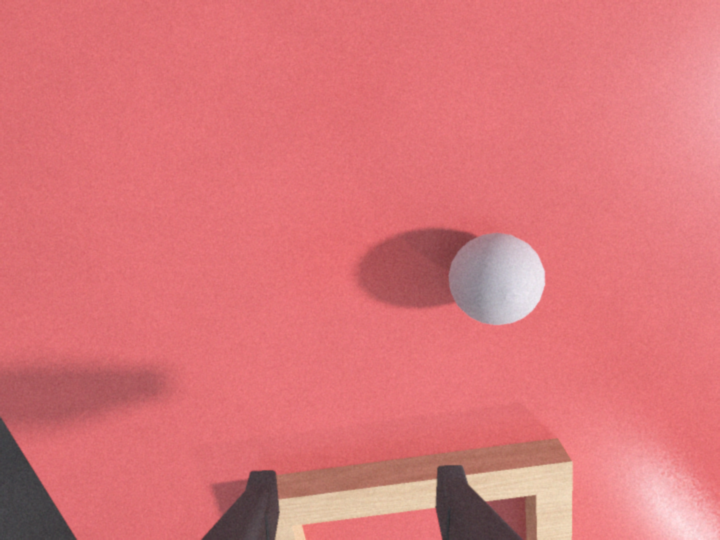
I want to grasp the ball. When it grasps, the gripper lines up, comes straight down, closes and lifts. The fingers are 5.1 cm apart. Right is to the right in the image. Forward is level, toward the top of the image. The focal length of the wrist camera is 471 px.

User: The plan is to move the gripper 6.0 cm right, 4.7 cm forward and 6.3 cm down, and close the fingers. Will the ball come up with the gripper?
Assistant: Yes

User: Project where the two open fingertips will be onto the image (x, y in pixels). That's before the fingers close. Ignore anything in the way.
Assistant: (437, 282) and (558, 280)

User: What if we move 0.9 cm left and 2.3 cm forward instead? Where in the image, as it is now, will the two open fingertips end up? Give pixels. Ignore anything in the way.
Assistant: (245, 433) and (411, 429)

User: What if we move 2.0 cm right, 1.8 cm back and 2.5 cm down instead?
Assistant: (341, 477) and (472, 473)

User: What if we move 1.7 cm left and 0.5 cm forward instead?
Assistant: (224, 480) and (384, 475)
